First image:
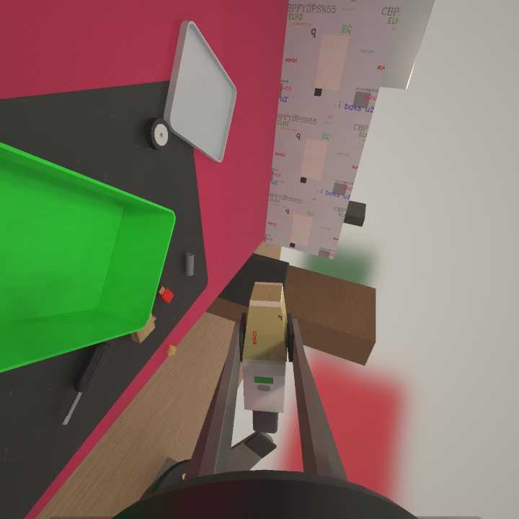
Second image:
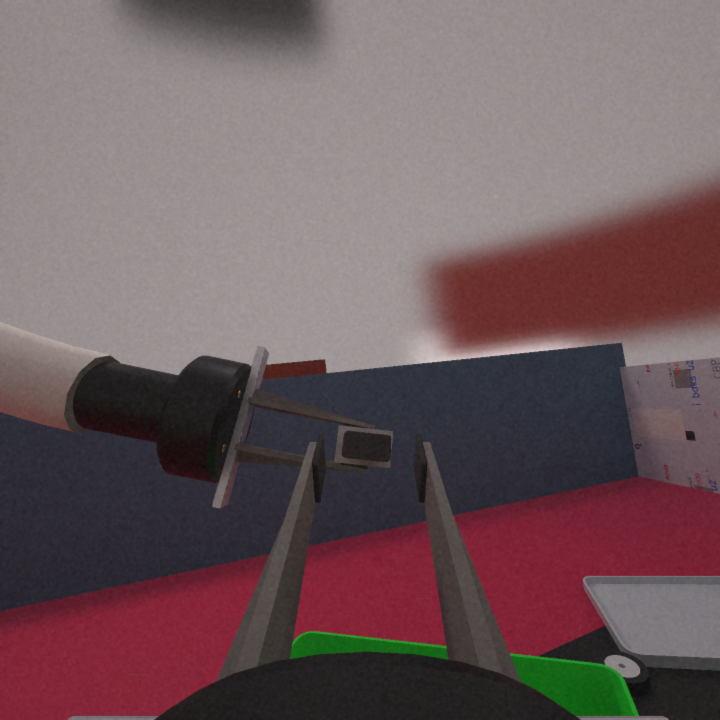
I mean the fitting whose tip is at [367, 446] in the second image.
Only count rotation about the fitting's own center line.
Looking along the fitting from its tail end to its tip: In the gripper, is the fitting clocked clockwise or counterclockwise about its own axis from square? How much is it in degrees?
5° clockwise
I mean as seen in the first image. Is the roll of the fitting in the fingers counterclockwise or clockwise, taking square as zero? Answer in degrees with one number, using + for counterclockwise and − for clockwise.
-5
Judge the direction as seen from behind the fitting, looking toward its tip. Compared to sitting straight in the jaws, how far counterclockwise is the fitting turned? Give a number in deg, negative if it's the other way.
-5
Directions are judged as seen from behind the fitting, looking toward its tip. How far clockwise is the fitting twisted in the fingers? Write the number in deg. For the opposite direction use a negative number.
5
